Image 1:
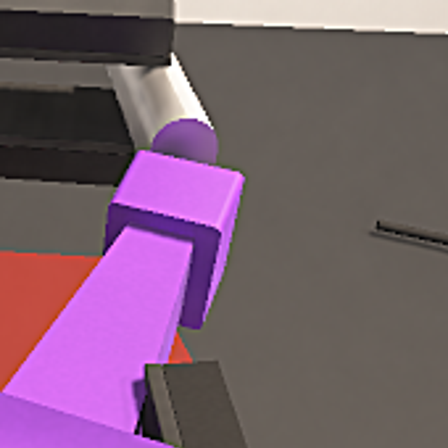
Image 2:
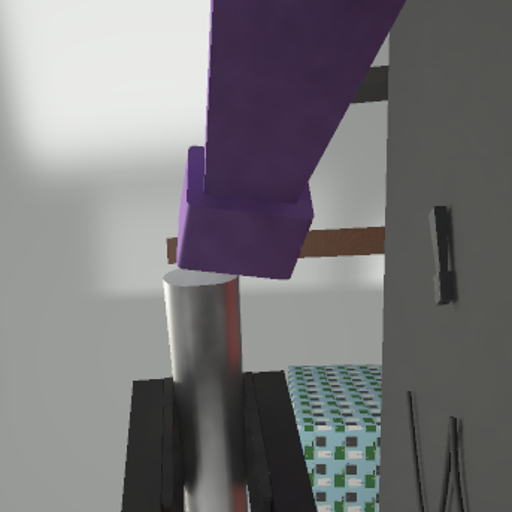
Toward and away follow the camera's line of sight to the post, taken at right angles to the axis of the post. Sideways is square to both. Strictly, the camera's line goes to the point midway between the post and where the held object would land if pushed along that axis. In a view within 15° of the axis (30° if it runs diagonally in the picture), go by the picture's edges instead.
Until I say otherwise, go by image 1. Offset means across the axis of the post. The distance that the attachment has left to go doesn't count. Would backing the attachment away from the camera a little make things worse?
Yes
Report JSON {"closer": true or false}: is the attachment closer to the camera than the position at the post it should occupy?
{"closer": false}
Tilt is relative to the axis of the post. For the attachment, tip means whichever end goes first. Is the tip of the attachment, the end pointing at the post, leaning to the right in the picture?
Yes
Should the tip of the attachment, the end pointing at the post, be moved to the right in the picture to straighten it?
No
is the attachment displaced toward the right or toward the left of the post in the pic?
toward the left
